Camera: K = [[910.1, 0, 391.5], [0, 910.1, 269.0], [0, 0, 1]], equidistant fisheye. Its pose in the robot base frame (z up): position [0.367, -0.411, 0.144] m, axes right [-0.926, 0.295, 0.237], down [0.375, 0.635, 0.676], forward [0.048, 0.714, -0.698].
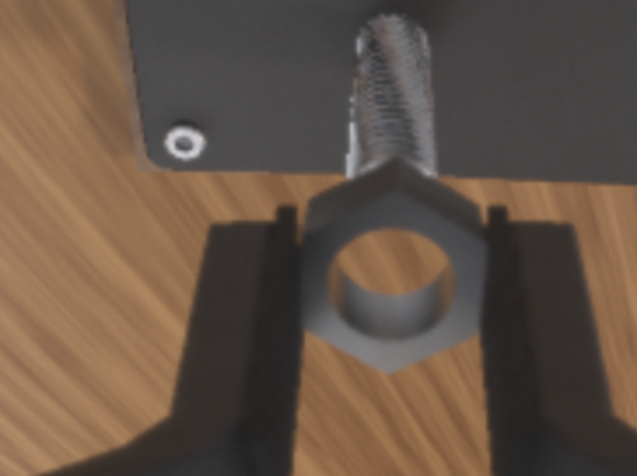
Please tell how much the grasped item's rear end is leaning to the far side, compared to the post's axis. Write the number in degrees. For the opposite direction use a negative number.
-16

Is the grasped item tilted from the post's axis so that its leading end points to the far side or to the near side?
Far side

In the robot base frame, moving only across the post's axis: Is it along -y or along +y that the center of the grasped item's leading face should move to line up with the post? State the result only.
+y

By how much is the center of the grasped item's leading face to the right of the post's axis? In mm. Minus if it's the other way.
+0.1

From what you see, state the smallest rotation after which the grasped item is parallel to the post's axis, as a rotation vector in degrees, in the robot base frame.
[-15, 4, 4]

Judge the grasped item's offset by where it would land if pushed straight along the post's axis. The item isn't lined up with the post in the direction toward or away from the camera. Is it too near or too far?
Too near

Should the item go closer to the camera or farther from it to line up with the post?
Farther

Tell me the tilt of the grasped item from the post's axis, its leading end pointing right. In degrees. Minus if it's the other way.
+1

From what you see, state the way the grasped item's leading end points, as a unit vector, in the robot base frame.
[-0.15, 0.34, -0.93]

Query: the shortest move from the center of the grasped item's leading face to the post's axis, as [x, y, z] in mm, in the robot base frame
[0.8, 2.5, 0.0]
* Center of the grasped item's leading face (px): (392, 244)
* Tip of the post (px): (392, 194)
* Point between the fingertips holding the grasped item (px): (392, 260)
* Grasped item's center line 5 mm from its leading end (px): (392, 275)
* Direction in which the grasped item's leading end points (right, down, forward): [0.01, -0.47, 0.88]
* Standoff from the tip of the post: 9.3 mm
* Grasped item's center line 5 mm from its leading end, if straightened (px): (392, 290)
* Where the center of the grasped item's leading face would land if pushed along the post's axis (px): (392, 170)
